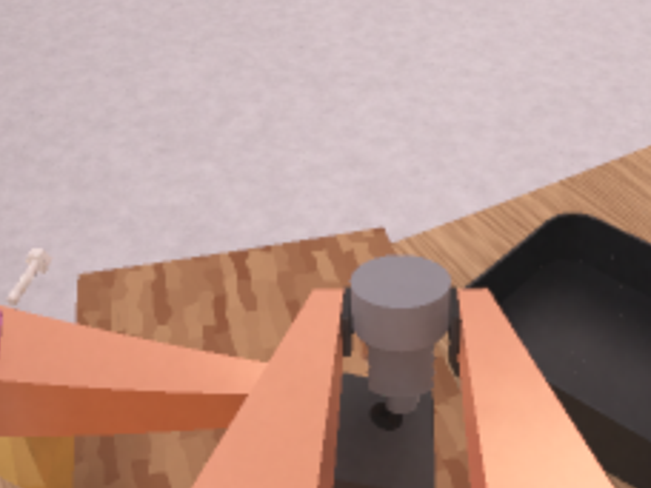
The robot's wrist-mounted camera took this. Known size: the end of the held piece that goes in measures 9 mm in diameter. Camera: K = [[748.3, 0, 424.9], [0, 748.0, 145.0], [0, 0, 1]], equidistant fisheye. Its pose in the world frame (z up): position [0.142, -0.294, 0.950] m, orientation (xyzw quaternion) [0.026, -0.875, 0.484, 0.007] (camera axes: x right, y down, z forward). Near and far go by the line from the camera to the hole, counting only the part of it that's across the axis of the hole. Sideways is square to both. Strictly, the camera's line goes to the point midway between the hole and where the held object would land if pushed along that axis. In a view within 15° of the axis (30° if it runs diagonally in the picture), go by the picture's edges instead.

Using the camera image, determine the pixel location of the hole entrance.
(386, 416)

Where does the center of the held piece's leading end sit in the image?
(401, 403)

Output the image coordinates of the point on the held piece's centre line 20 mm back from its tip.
(400, 347)

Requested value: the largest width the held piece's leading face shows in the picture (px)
31

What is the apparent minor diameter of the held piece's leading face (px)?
20

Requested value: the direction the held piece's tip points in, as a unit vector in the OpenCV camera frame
[-0.01, 0.93, 0.37]

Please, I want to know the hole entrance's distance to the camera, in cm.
20.8 cm

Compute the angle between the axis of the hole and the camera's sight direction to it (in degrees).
39

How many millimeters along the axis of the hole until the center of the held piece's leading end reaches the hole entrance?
2 mm

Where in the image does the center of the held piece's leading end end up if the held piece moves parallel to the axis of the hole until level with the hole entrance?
(399, 407)

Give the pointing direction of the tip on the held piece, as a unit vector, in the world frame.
[-0.03, 0.18, -0.98]

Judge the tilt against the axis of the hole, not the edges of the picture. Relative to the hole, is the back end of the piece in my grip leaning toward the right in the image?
No

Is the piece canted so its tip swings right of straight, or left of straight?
Right

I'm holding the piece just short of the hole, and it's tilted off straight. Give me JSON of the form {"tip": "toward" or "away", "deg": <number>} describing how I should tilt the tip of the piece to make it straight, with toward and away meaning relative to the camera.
{"tip": "away", "deg": 4}

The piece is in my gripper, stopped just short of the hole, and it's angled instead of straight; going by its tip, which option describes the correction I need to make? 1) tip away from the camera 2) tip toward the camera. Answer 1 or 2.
1

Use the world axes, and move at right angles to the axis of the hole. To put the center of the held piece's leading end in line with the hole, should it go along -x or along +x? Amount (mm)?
3 mm +x

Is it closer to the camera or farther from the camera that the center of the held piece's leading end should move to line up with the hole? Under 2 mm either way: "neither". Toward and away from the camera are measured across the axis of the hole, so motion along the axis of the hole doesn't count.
closer

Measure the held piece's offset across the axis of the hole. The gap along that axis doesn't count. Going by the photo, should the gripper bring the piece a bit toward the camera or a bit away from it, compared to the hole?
A bit toward the camera, 5 mm.

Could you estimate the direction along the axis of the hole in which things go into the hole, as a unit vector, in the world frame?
[0.30, 0.00, -0.95]
